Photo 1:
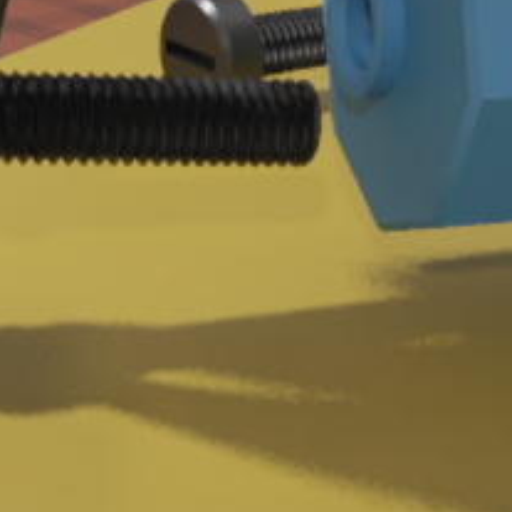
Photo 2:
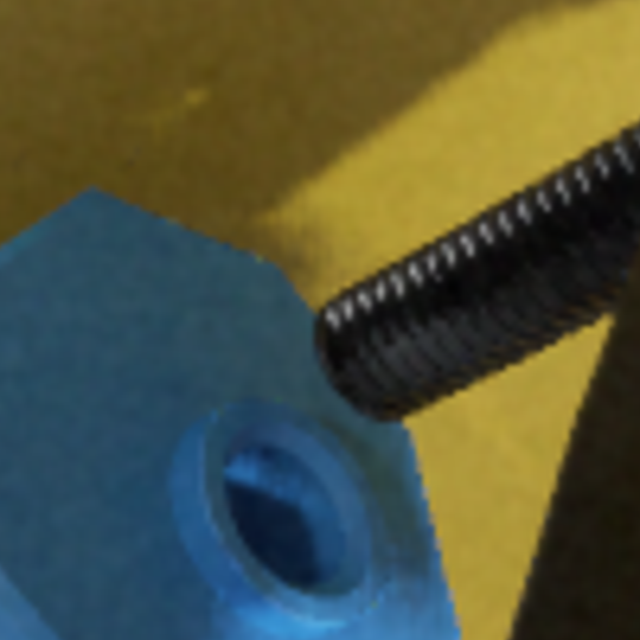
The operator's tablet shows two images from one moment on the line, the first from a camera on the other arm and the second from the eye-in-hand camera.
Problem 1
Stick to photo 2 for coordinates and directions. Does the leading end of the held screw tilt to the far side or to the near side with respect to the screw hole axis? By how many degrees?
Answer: Far side, 4.3°
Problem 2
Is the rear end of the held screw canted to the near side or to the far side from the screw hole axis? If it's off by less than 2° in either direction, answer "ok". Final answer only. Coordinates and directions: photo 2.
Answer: Near side
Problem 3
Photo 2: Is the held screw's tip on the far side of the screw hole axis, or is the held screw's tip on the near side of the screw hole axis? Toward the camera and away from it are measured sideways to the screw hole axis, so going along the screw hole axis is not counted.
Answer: Far side
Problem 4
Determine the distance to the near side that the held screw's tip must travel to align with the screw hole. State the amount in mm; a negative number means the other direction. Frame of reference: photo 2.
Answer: 14.0
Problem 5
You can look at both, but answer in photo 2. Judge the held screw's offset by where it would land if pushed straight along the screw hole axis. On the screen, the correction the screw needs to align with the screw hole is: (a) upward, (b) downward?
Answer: (b) downward
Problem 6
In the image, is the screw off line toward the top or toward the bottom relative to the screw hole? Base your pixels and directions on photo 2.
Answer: Toward the top
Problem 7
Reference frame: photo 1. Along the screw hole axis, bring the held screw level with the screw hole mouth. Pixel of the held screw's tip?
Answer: (345,121)
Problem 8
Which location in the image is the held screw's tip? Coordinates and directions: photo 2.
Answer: (364,359)
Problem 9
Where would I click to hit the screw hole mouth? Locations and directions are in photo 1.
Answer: (351,24)
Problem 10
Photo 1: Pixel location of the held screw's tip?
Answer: (306,123)
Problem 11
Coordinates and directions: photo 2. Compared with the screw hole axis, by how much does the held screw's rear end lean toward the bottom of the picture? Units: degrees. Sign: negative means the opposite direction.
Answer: 1.7
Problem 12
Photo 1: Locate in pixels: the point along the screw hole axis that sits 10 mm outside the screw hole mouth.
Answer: (297,25)
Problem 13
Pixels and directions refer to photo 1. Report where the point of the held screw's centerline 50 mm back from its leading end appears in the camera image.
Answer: (27,118)
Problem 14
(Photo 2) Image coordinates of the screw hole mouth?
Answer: (299,508)
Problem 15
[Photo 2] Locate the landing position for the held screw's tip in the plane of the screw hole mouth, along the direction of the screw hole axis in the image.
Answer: (317,385)
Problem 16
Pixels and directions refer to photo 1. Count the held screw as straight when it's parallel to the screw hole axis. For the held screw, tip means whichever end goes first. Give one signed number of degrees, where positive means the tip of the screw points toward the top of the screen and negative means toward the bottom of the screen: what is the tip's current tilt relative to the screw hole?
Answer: -3.9
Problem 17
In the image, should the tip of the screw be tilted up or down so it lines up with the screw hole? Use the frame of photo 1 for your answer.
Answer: up
